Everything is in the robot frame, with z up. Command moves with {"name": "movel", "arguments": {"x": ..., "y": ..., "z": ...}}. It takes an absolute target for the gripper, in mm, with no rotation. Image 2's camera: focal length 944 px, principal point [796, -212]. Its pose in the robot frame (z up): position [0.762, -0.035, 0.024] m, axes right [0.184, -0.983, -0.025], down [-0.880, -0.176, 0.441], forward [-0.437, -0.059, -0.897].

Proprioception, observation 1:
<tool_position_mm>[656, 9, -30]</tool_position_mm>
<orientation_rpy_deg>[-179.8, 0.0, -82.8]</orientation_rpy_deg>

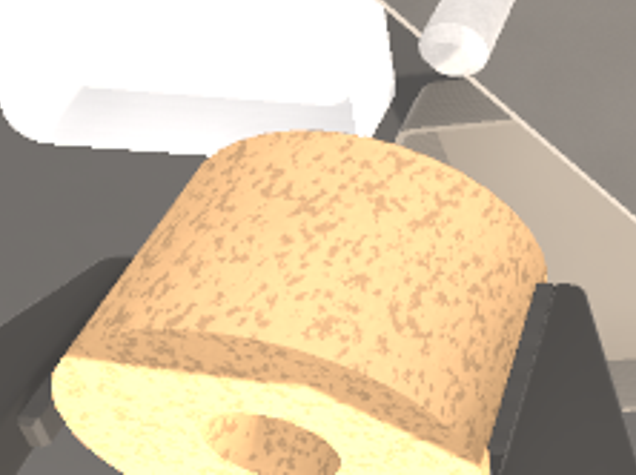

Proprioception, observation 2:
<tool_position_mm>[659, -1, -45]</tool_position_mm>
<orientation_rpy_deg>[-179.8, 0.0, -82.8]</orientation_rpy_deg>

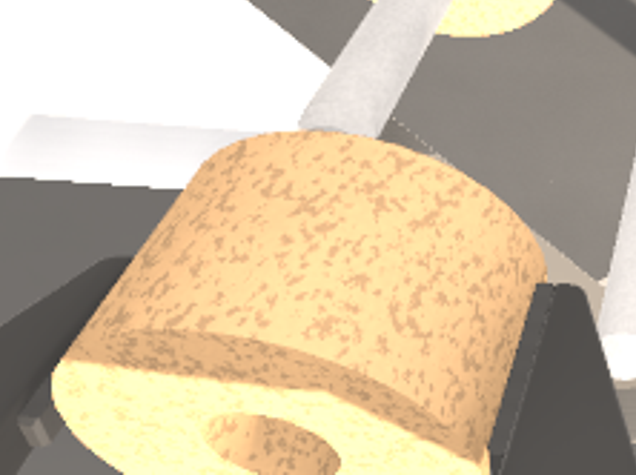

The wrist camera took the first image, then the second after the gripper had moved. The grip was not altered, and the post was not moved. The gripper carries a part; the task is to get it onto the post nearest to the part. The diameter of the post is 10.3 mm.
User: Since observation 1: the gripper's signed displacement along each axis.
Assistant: [3, -10, -15]

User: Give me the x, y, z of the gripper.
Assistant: [659, -1, -45]

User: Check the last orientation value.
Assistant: [-179.8, 0.0, -82.8]
